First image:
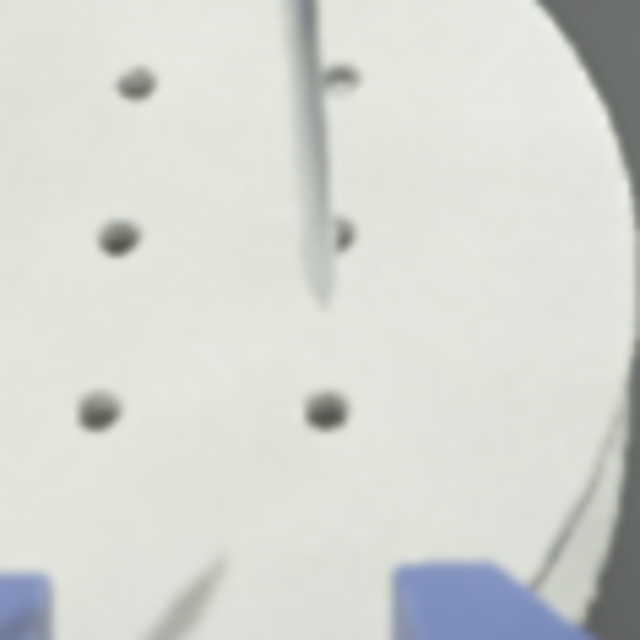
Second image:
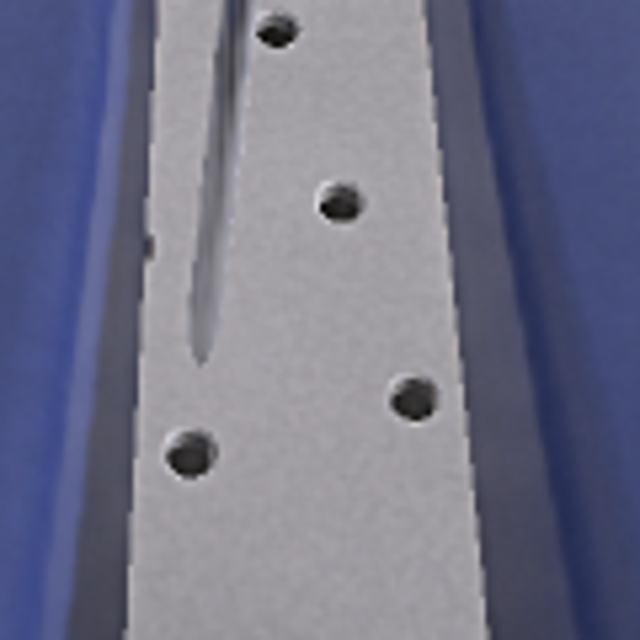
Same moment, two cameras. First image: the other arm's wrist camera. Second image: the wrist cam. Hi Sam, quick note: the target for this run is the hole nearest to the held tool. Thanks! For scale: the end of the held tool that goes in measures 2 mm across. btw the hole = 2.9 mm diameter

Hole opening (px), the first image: (326, 410)
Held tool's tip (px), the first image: (323, 310)
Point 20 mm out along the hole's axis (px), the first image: (308, 193)
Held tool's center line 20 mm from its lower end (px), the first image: (304, 66)
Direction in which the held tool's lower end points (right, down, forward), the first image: [0.09, 0.62, 0.78]
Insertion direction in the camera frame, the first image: [0.09, 0.62, 0.78]
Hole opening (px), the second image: (189, 452)
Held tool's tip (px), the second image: (200, 363)
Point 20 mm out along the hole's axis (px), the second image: (211, 255)
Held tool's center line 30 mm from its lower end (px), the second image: (235, 33)
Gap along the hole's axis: 10 mm
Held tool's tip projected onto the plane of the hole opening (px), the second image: (189, 457)
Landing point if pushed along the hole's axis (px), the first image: (331, 411)
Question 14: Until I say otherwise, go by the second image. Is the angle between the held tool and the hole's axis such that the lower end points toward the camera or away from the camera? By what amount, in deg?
0 degrees
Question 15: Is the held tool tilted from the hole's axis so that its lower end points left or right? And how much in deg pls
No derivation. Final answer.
0 degrees
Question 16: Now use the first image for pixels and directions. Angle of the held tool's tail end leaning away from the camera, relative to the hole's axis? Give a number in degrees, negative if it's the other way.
0
